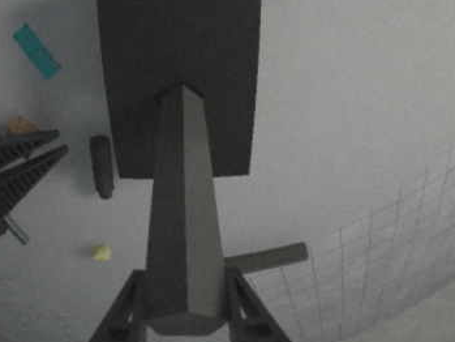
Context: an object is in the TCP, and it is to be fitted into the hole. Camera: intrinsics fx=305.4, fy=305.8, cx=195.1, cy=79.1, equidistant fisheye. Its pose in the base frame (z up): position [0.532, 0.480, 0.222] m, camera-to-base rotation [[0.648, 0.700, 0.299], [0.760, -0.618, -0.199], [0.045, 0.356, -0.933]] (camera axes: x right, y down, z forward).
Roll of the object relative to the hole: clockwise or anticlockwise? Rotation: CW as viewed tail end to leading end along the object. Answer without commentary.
Clockwise

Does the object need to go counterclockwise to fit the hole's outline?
Yes

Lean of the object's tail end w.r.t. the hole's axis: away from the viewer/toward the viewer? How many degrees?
Away, 4°

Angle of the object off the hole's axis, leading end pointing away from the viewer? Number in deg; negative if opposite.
-4

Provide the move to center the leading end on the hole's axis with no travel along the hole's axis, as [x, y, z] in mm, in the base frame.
[-1.1, -1.6, 0.0]

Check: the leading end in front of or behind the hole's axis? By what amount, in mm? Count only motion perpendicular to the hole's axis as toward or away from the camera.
In front, 0.2 mm

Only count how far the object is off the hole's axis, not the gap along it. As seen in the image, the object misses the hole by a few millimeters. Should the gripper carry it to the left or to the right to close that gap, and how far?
To the left, 1.9 mm

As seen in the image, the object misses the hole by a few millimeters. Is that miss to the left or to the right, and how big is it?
To the right, 1.9 mm

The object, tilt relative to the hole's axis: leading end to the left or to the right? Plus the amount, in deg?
0°

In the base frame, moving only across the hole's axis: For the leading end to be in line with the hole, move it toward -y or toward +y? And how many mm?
-y, 1.6 mm

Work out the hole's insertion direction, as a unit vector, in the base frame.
[0.00, 0.00, -1.00]
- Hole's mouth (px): (178, 102)
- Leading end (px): (182, 104)
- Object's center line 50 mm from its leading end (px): (182, 166)
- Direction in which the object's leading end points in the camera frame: [-0.04, -0.42, 0.91]
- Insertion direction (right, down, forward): [-0.05, -0.36, 0.93]
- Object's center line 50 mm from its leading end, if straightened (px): (183, 159)
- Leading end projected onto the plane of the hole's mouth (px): (182, 102)
